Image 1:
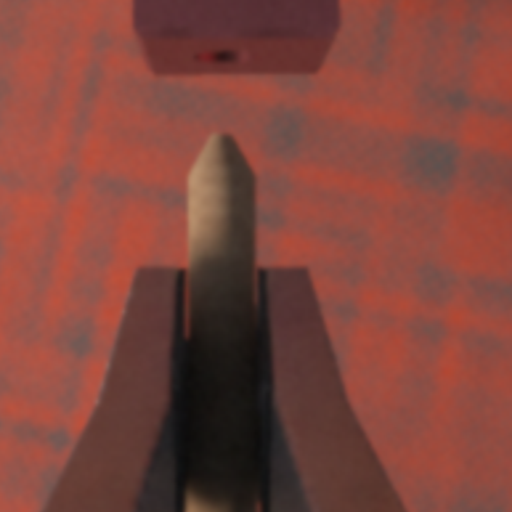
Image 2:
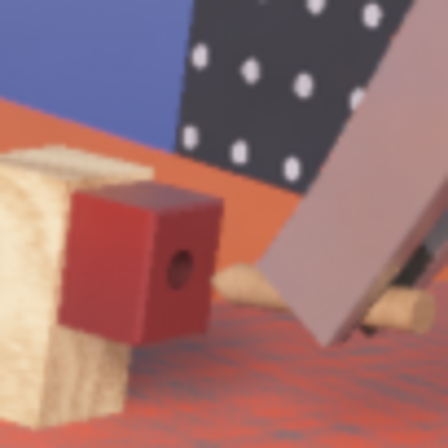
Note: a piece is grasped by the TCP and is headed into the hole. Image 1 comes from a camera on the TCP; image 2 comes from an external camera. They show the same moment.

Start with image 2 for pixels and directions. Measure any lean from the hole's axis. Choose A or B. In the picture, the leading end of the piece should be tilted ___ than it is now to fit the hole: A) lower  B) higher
B
